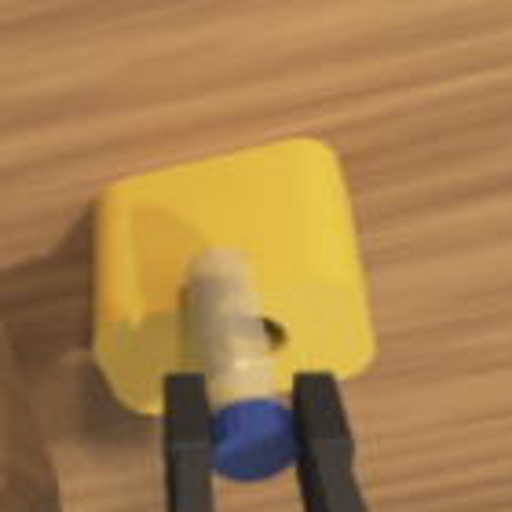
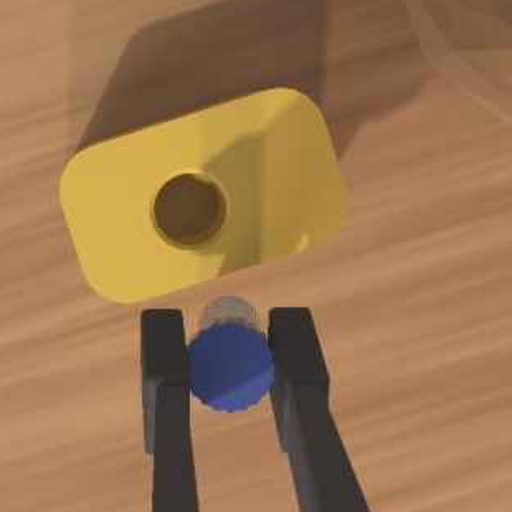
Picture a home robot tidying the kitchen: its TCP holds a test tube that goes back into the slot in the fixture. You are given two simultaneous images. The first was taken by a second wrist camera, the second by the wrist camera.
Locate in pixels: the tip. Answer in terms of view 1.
[215, 267]
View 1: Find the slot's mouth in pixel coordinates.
[248, 342]
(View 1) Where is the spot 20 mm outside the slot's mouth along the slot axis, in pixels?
[256, 439]
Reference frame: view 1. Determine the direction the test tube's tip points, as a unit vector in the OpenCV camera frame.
[-0.11, -0.73, 0.67]
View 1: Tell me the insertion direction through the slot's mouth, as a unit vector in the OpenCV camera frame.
[-0.01, -0.74, 0.67]
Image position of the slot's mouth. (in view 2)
[190, 209]
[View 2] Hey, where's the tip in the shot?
[229, 325]
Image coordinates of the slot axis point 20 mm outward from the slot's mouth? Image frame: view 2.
[199, 218]
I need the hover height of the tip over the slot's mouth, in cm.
0.06 cm
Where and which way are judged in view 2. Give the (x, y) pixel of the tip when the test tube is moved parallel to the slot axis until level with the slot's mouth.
[228, 324]
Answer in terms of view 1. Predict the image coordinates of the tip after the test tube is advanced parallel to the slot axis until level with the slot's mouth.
[215, 264]
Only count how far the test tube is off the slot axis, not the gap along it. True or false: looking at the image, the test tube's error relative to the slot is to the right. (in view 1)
False
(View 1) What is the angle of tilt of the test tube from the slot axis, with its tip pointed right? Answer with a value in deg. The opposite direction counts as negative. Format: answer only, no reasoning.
-5
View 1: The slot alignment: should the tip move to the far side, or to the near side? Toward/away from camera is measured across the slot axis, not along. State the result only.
Far side
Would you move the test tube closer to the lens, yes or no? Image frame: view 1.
No
